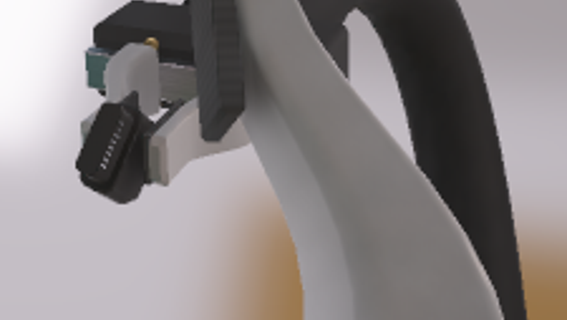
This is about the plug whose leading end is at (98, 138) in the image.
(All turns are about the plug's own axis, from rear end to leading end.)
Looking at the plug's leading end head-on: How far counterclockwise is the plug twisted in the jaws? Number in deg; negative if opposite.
-9.8
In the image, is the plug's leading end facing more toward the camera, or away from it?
Toward
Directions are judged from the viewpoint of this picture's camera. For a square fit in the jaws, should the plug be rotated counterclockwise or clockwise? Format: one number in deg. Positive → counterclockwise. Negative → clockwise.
+9.8
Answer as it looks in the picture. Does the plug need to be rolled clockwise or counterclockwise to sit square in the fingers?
Counterclockwise
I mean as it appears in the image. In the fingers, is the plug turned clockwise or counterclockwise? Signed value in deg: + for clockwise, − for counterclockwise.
+9.8
